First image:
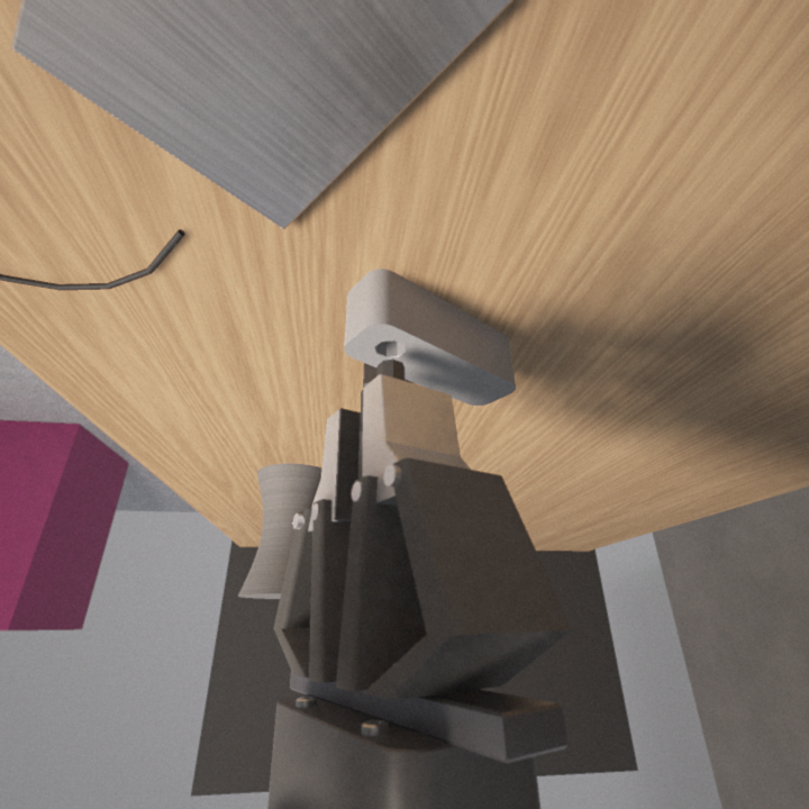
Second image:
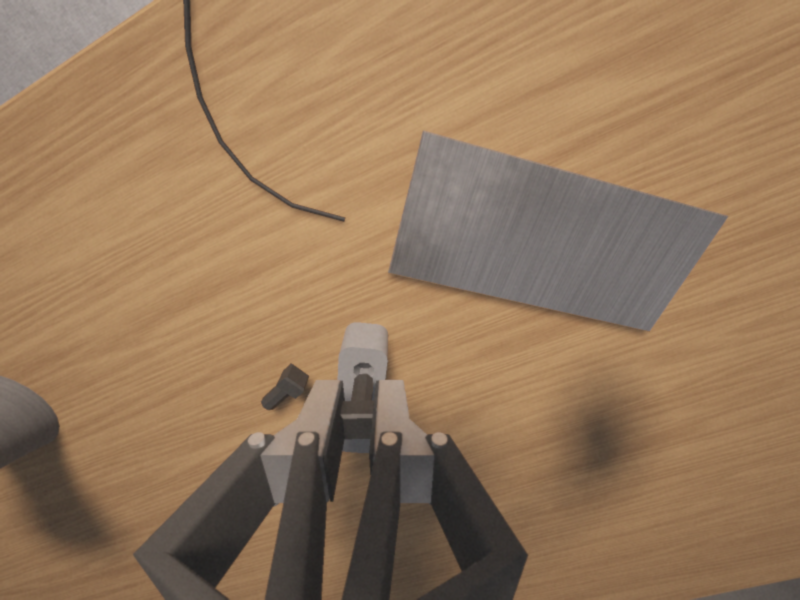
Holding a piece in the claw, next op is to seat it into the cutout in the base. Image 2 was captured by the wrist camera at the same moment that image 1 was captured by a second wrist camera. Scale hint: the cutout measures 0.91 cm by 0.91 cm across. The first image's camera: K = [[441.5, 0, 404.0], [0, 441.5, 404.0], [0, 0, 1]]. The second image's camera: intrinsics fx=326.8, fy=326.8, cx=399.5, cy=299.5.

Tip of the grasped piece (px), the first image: (391, 366)
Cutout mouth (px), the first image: (390, 349)
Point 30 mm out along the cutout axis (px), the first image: (389, 434)
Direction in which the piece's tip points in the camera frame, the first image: [0.00, -0.89, 0.46]
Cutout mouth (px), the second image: (363, 371)
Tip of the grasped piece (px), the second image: (363, 380)
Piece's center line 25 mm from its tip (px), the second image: (358, 423)
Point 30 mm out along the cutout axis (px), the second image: (356, 421)
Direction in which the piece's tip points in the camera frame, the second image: [-0.02, -0.43, 0.90]
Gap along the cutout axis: 6.7 mm
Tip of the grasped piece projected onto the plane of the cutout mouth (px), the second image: (365, 371)
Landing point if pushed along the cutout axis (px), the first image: (391, 348)
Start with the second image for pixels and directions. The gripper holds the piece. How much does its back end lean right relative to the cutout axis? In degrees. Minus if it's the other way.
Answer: 1
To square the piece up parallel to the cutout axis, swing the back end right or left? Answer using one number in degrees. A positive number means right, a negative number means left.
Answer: -1
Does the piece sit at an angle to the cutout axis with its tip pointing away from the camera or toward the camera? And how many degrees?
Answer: Away, 1°
